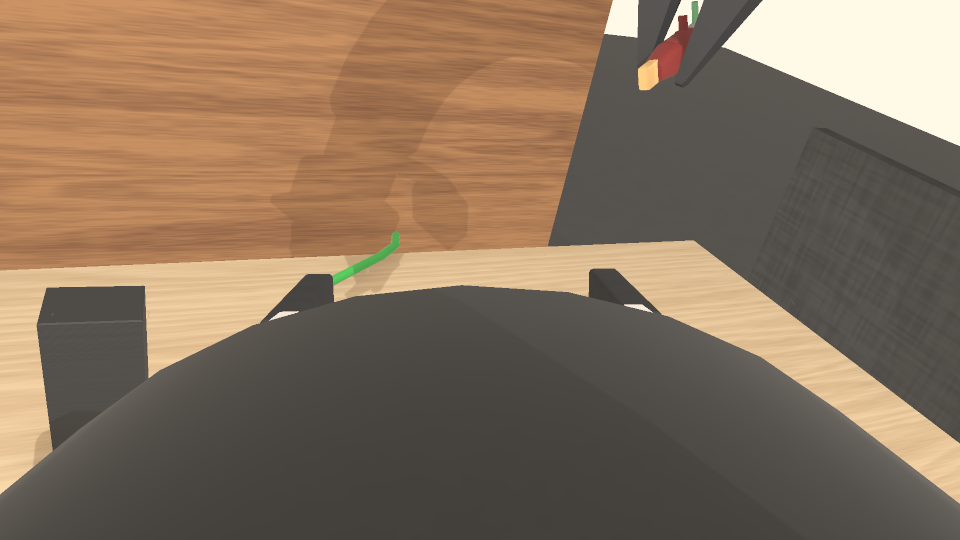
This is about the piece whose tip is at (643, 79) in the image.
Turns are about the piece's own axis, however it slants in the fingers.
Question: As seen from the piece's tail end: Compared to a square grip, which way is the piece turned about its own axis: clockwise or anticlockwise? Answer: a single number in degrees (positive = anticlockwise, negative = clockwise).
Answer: -19
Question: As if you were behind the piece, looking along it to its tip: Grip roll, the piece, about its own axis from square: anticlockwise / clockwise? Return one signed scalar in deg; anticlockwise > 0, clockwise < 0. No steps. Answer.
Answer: -19
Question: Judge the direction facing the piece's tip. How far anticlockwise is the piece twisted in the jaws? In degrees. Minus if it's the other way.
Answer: 19
